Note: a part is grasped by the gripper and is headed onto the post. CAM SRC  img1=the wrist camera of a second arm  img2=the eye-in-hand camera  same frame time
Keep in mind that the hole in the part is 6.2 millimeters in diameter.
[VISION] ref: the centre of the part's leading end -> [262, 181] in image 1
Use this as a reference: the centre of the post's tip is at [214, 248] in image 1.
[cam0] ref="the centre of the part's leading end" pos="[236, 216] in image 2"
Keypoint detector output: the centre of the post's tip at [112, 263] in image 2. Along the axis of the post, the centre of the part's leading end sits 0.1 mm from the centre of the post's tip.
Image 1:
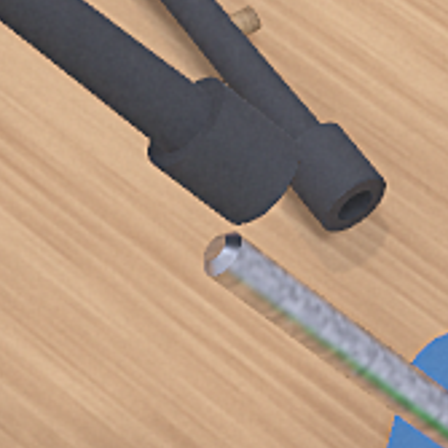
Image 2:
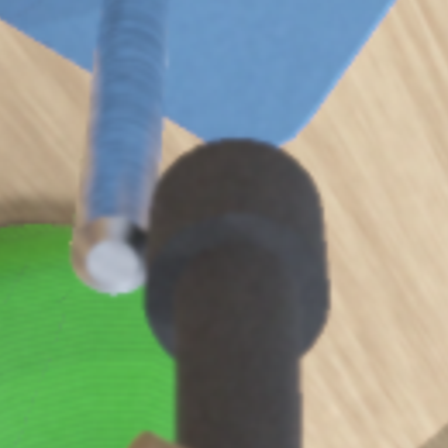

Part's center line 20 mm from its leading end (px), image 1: [130, 79]
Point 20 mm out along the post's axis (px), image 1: [81, 148]
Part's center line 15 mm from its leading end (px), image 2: [237, 323]
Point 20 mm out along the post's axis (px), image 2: [98, 414]
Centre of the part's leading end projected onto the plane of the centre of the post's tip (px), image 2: [236, 215]
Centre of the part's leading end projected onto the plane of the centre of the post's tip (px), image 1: [263, 181]
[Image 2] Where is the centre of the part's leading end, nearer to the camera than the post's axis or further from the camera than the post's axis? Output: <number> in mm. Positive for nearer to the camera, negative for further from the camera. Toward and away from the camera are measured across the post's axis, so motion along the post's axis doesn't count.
3.8
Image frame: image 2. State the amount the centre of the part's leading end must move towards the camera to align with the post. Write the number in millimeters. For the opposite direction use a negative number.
-3.8
